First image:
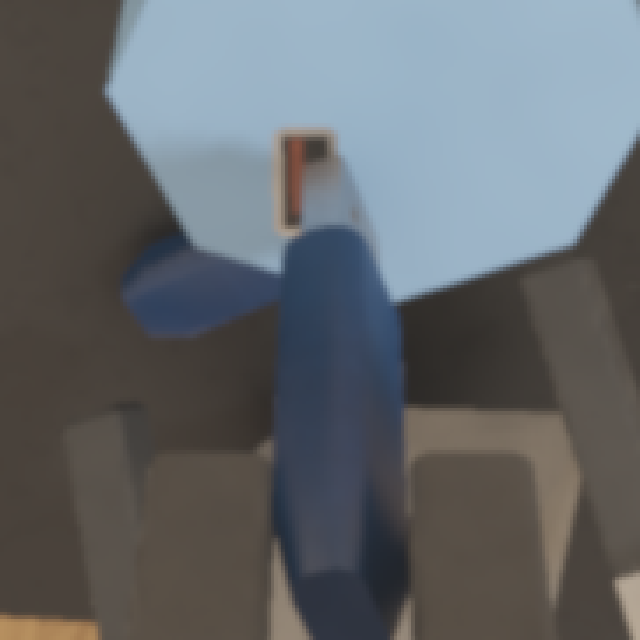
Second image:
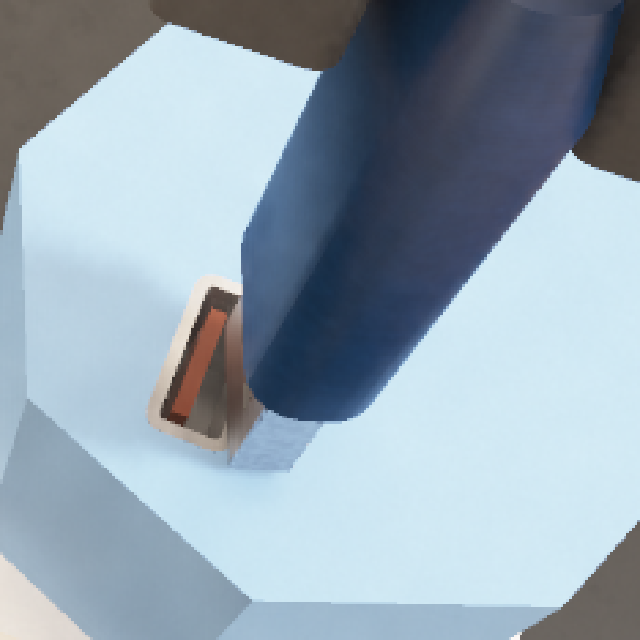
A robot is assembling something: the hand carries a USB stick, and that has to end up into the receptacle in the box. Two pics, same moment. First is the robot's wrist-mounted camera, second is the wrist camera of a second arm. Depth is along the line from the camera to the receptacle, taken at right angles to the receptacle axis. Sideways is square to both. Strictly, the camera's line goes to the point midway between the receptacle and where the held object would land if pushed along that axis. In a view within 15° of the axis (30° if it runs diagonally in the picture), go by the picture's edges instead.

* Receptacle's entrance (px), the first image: (305, 182)
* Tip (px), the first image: (341, 202)
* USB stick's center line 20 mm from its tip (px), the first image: (341, 348)
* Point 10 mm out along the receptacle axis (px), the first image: (304, 251)
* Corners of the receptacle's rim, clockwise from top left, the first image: (281, 134), (328, 134), (328, 228), (283, 228)
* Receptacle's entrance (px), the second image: (213, 361)
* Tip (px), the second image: (256, 398)
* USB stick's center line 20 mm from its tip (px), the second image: (345, 251)
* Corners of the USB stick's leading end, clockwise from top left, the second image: (224, 325), (283, 329), (289, 474), (227, 469)
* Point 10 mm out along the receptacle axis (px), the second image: (250, 295)
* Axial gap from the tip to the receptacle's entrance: 1 mm
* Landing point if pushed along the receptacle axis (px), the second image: (253, 402)
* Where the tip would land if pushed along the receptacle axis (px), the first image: (341, 197)
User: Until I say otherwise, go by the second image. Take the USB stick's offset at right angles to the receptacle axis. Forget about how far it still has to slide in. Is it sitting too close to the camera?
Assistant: Yes
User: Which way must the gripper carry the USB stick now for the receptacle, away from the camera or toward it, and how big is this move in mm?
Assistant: Away from the camera, 1 mm.
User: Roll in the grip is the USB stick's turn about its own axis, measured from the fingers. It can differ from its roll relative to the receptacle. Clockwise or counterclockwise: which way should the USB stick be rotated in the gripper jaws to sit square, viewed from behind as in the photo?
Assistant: Clockwise
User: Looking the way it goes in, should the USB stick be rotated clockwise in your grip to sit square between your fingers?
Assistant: Yes
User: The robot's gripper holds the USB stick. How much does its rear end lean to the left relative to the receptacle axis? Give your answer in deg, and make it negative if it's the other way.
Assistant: 1
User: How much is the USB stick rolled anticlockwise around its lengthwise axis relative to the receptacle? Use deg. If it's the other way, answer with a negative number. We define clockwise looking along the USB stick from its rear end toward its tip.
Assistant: 19
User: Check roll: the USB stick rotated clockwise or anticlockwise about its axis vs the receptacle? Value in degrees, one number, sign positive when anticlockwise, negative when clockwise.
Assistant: 19
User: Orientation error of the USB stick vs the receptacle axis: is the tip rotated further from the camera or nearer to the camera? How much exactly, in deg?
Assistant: 1° nearer
